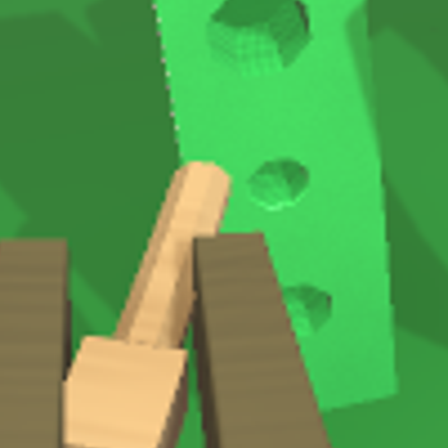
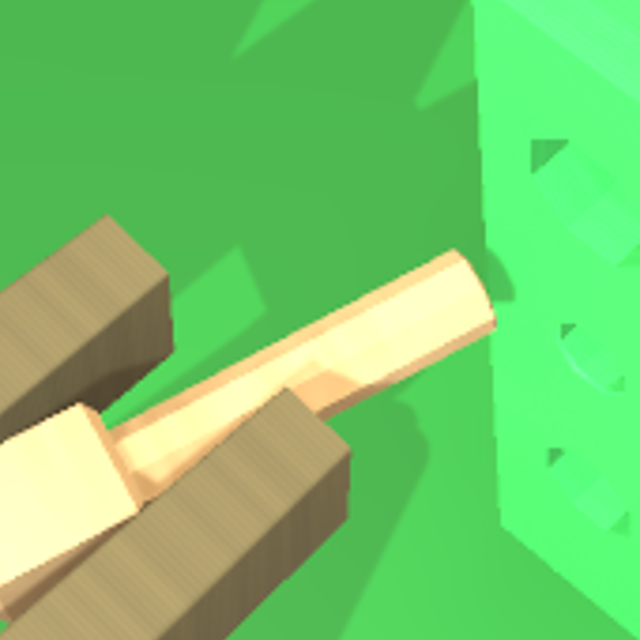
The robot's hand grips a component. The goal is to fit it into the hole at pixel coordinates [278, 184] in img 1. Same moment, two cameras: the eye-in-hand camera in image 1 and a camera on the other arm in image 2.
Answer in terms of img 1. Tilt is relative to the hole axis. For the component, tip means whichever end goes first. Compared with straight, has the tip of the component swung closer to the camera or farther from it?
closer

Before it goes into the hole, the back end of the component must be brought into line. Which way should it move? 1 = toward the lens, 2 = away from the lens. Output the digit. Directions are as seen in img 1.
1

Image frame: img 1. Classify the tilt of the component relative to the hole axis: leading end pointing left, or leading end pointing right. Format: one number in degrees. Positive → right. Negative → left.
18

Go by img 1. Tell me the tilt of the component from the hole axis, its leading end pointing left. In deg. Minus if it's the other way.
-18

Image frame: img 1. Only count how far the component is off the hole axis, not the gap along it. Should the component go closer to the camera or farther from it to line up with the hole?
Farther

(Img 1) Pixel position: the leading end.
(203, 181)

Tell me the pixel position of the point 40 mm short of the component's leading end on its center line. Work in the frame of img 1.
(128, 399)

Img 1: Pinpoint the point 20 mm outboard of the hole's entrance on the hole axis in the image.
(303, 267)

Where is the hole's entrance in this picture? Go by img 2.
(589, 359)

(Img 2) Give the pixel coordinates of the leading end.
(477, 288)

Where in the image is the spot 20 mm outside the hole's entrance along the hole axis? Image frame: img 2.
(435, 504)

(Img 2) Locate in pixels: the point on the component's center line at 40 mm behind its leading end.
(78, 499)

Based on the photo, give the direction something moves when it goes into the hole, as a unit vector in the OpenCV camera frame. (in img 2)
[0.69, -0.64, 0.33]

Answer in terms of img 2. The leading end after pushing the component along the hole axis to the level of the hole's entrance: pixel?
(505, 262)

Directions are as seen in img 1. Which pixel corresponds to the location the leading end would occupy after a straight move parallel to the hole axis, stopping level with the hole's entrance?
(200, 166)
